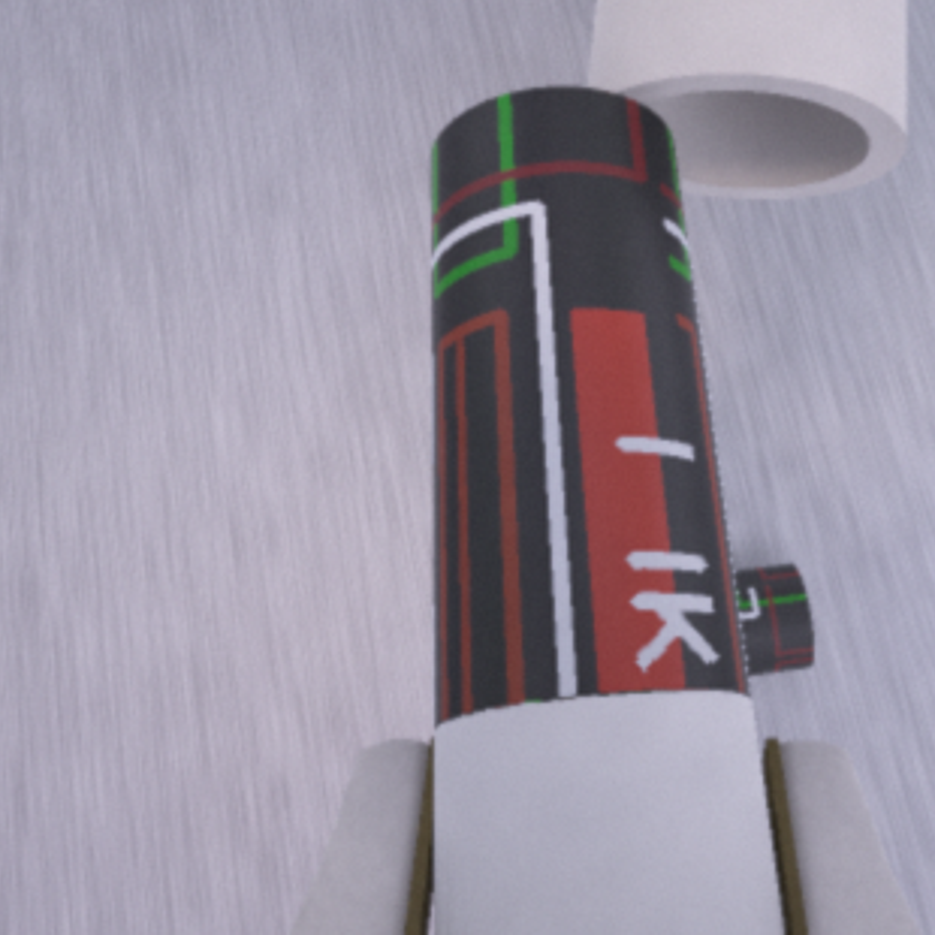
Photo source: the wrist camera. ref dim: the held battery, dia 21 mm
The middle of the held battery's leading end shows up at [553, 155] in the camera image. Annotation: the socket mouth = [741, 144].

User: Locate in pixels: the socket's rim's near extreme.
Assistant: [757, 91]

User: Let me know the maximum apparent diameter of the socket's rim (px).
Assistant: 253 px

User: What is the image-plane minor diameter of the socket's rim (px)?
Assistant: 98 px

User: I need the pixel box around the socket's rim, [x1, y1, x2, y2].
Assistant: [617, 90, 869, 188]

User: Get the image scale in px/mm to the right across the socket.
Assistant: 11.5

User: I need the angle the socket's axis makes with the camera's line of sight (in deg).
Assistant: 67 degrees

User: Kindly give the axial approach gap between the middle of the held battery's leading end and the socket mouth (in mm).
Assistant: 3 mm

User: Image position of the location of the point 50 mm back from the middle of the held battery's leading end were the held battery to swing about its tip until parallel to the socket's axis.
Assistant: [476, 803]

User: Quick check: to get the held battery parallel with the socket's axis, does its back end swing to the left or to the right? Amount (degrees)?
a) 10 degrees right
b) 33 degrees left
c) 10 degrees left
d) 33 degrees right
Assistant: c

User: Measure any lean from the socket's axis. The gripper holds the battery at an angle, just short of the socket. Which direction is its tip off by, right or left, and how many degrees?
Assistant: Left, 10 degrees

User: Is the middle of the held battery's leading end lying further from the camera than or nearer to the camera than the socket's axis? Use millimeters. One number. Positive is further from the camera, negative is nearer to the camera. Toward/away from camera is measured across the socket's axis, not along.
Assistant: 0

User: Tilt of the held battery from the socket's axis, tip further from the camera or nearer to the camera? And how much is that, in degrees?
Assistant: further, 11 degrees

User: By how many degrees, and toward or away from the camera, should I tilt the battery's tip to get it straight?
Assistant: 11 degrees, toward the camera.
